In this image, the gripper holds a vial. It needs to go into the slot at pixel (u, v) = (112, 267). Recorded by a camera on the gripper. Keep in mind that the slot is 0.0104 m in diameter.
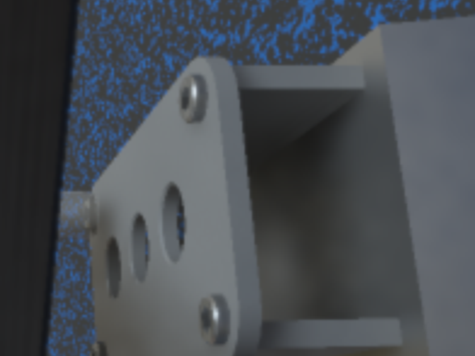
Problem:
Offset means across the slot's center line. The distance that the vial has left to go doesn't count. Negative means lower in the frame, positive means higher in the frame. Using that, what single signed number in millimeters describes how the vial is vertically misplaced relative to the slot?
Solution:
+9 mm

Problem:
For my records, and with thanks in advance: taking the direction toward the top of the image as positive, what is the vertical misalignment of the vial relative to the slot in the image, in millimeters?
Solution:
+9 mm

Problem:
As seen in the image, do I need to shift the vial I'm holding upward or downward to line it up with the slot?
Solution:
downward
